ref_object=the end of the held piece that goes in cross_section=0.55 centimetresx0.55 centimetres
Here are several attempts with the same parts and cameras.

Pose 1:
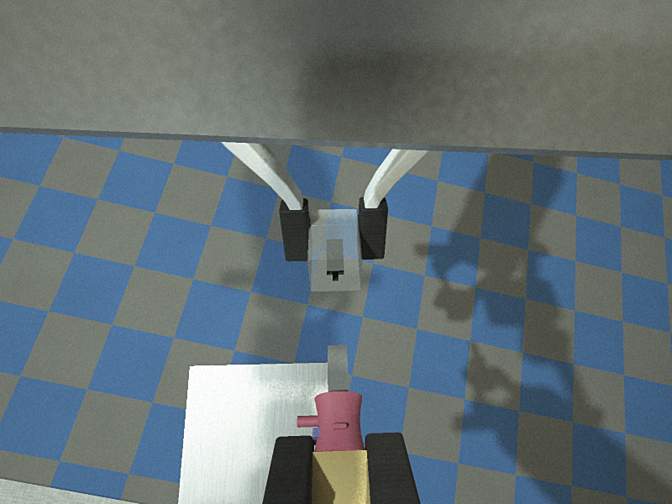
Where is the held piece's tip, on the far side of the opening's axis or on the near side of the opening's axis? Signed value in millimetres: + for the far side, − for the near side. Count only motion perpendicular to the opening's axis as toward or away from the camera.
0.0

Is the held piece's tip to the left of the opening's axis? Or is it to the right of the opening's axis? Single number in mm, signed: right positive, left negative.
0.0

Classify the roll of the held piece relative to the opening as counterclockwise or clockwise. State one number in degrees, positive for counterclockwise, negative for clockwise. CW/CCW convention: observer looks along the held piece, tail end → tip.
0
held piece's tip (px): (337, 349)
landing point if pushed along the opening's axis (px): (335, 276)

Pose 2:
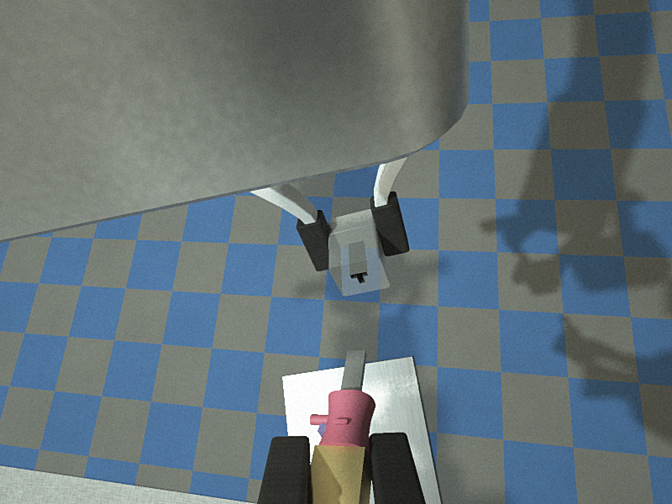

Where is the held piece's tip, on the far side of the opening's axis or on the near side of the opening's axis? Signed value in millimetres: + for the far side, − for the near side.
0.5

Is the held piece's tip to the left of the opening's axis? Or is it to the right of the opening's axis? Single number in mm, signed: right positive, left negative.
-2.3

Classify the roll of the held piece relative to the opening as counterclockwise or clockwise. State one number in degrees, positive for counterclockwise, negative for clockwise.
1
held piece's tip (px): (358, 355)
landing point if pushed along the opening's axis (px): (353, 279)

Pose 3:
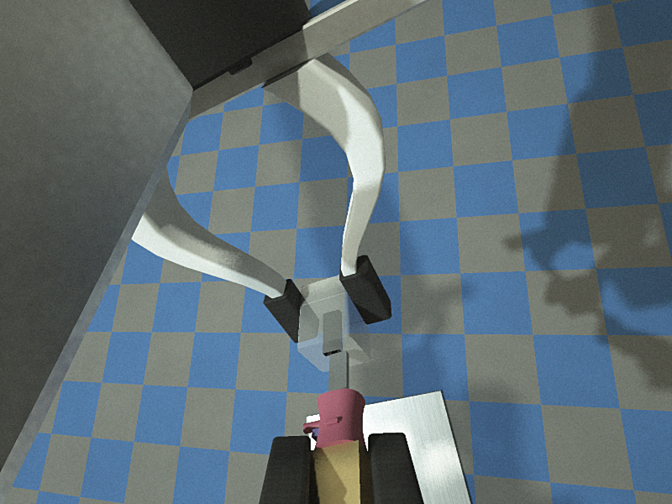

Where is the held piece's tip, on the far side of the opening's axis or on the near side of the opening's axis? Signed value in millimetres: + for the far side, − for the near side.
-2.3

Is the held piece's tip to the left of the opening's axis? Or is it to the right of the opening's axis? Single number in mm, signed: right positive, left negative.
2.0

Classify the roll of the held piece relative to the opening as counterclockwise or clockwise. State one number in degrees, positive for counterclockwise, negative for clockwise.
0
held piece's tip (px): (341, 357)
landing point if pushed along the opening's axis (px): (341, 351)

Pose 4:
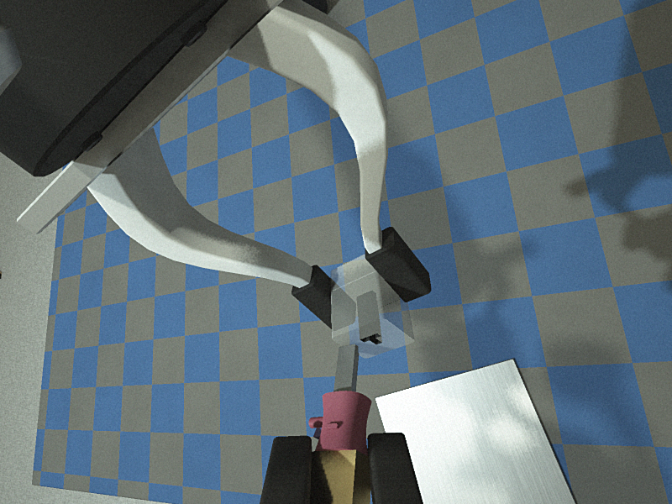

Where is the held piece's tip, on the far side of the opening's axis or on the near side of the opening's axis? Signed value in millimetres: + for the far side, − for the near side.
3.4

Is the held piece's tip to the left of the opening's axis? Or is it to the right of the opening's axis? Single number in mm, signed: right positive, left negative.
-6.6

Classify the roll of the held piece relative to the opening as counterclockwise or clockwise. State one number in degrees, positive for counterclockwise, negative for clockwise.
-5
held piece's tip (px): (351, 349)
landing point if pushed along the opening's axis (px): (351, 347)

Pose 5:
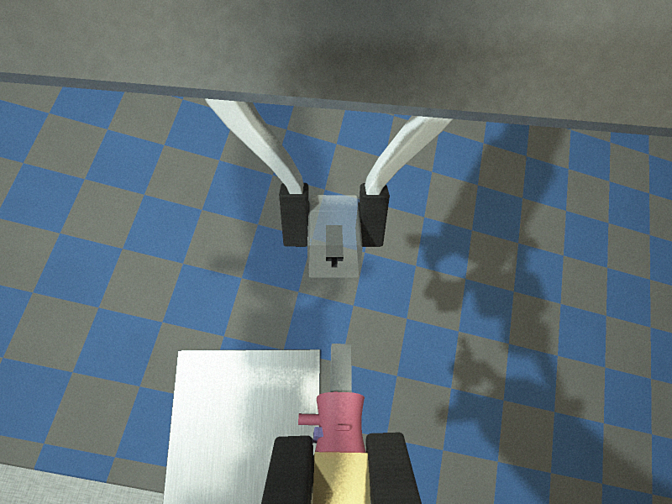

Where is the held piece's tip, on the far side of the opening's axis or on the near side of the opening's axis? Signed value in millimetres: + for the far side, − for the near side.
1.7

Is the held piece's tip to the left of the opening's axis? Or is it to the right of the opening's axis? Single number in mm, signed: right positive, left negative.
1.1

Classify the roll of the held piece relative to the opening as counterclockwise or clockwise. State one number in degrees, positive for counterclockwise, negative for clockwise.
-4
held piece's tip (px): (340, 347)
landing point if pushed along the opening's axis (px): (337, 265)

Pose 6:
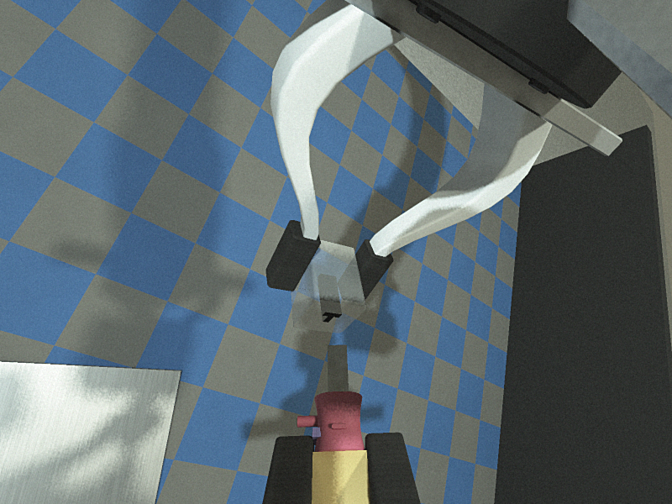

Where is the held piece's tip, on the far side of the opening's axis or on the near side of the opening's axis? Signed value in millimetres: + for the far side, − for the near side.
-1.3

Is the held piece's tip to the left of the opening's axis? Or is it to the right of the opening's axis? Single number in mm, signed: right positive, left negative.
1.0

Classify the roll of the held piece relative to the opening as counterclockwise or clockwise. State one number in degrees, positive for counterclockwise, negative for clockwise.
29
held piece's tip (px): (337, 349)
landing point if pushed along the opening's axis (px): (332, 315)

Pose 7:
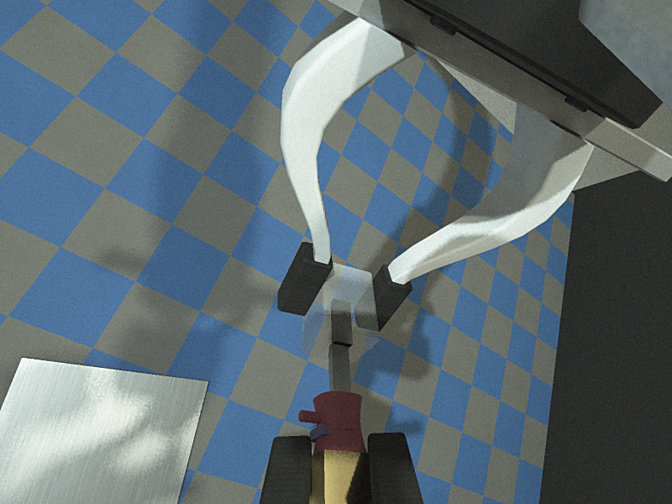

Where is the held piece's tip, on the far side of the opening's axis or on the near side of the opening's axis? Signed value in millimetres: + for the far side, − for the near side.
-0.4

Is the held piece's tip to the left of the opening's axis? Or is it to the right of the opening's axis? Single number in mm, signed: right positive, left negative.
-1.2

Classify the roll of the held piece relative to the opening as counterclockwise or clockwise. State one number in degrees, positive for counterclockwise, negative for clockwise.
-4
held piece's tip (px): (335, 348)
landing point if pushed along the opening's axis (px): (335, 346)

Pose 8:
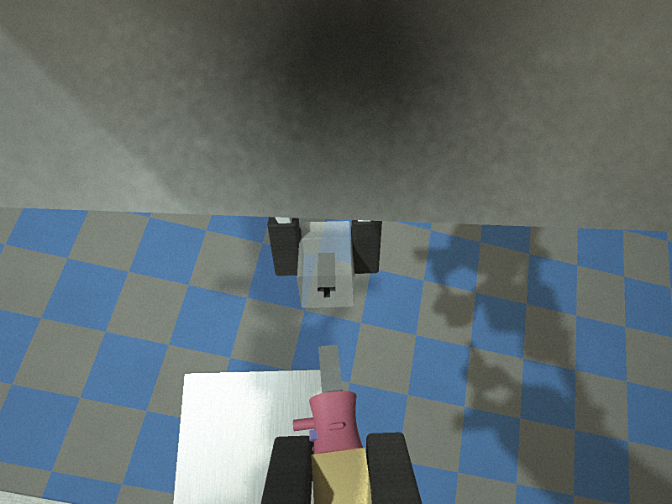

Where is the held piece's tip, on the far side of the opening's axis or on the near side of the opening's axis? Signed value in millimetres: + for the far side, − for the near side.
1.3

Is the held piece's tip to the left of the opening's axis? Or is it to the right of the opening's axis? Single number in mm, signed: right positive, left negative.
0.3

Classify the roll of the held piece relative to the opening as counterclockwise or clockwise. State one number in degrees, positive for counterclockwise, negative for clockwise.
0
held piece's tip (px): (328, 349)
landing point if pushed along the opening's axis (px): (327, 294)
